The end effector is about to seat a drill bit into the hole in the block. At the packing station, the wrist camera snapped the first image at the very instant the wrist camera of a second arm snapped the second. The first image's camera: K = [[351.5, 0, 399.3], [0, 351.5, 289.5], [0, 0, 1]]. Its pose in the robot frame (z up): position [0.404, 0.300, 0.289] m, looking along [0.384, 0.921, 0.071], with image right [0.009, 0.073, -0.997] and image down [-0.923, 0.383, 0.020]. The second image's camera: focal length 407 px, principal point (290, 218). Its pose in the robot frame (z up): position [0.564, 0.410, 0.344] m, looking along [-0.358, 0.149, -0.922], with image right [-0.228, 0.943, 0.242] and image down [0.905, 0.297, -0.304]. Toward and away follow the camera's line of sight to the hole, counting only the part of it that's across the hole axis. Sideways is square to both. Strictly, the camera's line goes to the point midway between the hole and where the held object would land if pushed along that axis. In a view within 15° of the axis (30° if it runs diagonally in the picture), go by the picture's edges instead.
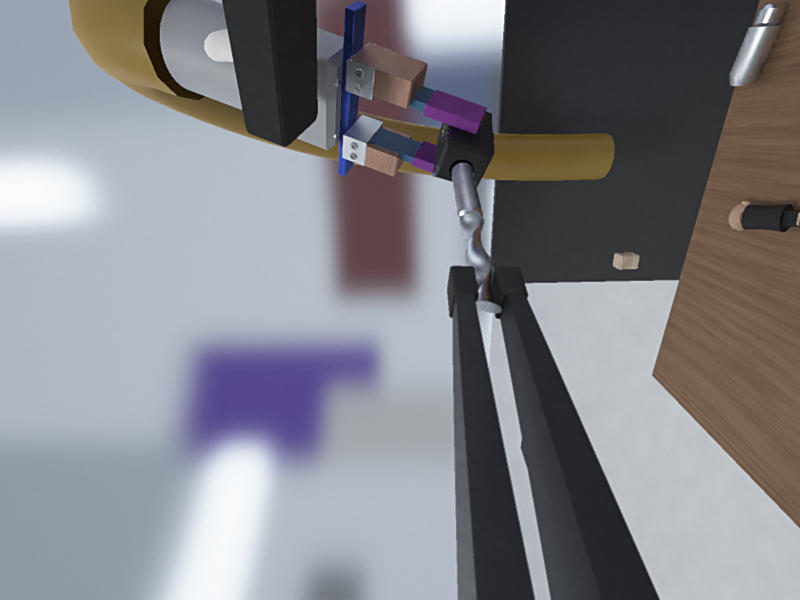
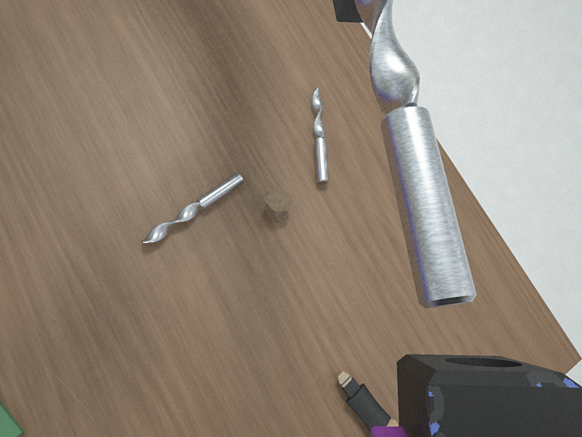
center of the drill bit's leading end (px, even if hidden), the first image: (461, 171)
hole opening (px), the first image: (461, 170)
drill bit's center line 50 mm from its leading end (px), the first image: (472, 224)
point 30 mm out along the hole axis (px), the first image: (459, 202)
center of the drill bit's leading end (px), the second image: (448, 305)
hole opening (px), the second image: (481, 361)
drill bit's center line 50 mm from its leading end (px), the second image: (399, 100)
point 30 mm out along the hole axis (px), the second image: (470, 221)
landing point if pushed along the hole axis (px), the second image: (452, 362)
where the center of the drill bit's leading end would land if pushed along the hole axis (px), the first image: (462, 159)
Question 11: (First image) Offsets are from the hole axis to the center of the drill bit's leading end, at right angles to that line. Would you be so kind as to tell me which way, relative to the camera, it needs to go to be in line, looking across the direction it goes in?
Away from the camera
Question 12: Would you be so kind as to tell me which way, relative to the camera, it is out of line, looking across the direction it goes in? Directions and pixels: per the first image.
Toward the camera
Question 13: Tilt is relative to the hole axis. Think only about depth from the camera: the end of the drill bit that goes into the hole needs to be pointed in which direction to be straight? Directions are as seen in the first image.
Toward the camera
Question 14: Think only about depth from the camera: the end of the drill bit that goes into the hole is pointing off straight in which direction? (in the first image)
Away from the camera
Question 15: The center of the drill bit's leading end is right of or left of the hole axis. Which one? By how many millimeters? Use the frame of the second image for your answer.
left, 6 mm
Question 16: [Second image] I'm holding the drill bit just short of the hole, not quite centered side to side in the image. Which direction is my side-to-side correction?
Rightward.
